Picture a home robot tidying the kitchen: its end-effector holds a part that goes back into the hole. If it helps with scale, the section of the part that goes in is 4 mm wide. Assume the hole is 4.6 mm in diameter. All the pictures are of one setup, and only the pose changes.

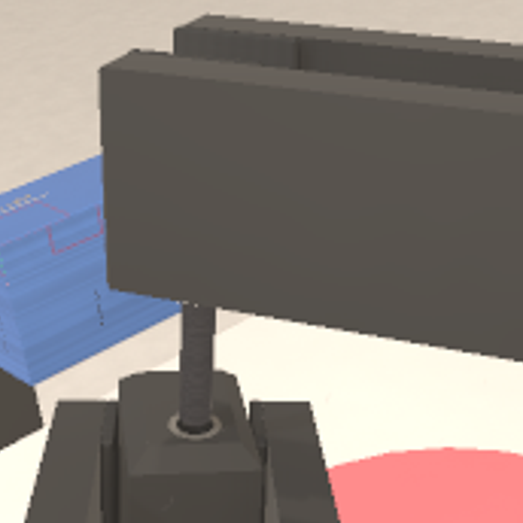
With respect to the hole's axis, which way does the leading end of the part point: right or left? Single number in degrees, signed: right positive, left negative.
0

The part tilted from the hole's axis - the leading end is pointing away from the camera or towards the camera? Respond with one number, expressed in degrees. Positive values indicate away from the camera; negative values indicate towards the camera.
0

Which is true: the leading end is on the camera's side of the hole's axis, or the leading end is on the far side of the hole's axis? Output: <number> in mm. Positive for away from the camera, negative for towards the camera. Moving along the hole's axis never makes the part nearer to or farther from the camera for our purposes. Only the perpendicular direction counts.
0

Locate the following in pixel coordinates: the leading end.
[194, 420]

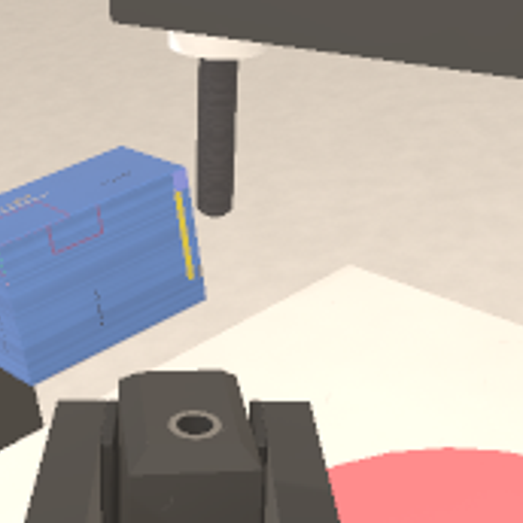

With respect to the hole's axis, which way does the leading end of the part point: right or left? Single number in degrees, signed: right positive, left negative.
+1

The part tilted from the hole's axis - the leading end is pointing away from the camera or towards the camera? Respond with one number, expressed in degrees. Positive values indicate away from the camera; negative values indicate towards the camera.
+2

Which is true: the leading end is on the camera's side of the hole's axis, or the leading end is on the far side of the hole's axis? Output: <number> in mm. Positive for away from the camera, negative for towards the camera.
-3

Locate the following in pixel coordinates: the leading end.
[214, 211]

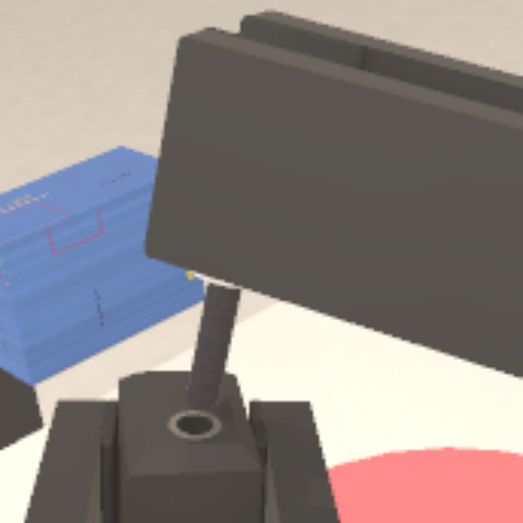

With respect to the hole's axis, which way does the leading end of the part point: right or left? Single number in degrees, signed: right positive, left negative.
-8

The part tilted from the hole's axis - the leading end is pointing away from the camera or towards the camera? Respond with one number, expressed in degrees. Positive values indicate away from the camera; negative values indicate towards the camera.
-2

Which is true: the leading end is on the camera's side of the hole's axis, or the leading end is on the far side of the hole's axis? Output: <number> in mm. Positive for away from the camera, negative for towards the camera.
+2

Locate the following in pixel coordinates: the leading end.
[200, 405]

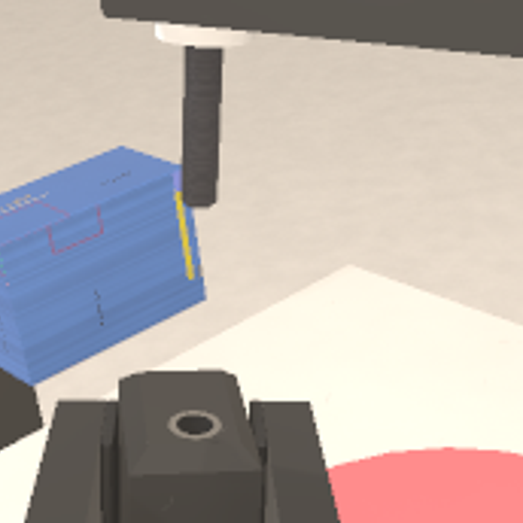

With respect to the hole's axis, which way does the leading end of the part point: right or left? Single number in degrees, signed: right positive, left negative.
0

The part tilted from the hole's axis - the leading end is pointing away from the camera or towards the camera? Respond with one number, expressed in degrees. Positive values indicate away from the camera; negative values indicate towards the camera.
-3

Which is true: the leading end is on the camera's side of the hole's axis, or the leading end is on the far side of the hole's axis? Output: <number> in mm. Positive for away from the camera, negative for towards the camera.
-1

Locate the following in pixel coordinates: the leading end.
[198, 204]

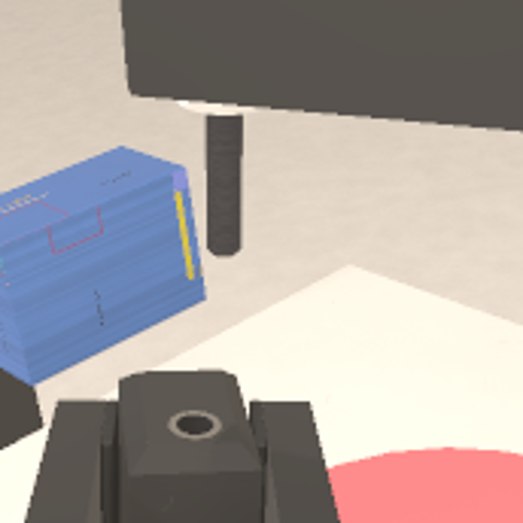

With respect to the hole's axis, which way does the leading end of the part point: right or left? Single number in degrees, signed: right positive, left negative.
+2

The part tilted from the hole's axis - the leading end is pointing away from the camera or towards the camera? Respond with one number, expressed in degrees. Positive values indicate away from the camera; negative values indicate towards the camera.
+2

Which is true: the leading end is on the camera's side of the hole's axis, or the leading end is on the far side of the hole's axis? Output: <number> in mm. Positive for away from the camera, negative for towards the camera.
+3

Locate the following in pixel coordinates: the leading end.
[223, 252]

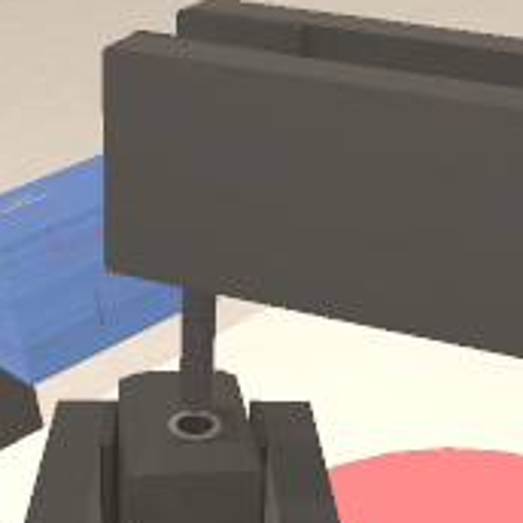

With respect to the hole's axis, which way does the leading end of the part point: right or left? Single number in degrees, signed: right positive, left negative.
0

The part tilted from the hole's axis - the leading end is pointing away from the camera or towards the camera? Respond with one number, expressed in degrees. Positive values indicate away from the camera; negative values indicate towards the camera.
0

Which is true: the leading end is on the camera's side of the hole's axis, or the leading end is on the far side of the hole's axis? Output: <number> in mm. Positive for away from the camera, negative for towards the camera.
0

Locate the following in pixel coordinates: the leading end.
[195, 406]

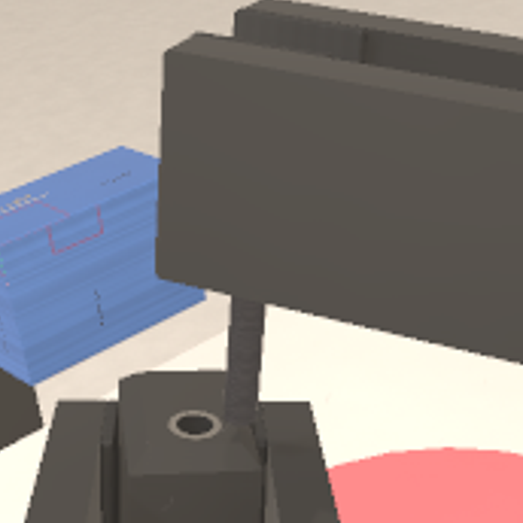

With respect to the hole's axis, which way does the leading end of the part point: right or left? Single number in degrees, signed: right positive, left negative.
-1

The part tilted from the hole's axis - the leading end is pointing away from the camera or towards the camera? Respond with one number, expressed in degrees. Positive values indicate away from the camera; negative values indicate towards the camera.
-3

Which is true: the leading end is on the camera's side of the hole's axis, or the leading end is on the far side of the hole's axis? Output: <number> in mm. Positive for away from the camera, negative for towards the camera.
-5

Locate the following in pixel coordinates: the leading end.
[239, 422]

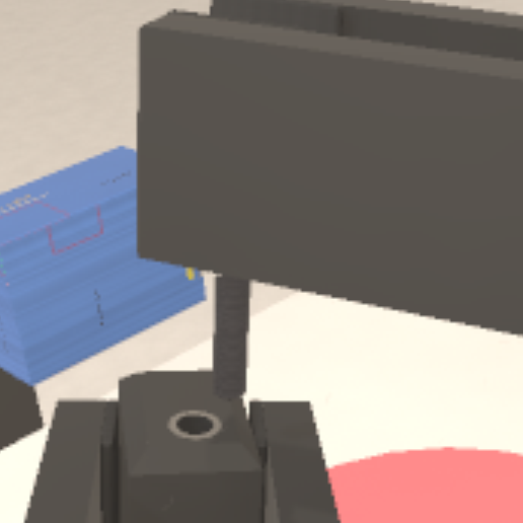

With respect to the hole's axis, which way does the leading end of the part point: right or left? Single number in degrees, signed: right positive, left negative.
+1

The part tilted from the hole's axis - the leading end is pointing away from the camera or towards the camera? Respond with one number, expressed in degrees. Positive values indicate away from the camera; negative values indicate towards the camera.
+2

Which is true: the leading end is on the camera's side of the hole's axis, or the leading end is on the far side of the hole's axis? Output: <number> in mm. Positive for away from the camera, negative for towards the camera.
-1

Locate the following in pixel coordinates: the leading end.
[228, 394]
